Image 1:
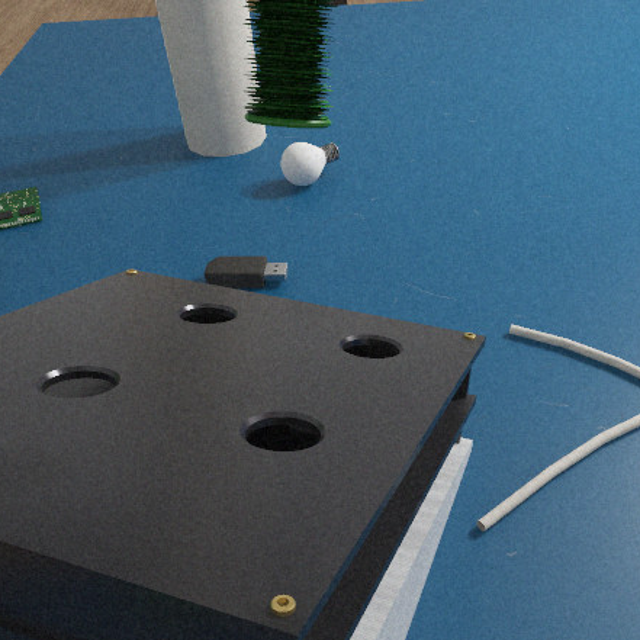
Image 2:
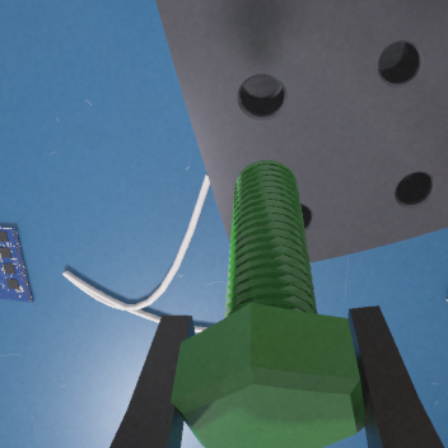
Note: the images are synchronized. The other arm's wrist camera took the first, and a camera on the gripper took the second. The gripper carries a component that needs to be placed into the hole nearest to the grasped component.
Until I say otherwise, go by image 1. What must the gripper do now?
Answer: It's lined up and straight, so push it straight in.
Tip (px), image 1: (288, 123)
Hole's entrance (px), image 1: (283, 430)
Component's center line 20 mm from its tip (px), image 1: (289, 20)
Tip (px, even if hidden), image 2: (266, 185)
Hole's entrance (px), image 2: (262, 97)
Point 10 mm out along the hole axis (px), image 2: (262, 105)
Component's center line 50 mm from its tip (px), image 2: (270, 300)
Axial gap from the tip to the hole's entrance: 78 mm
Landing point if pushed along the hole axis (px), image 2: (262, 97)
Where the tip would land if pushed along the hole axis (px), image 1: (283, 430)
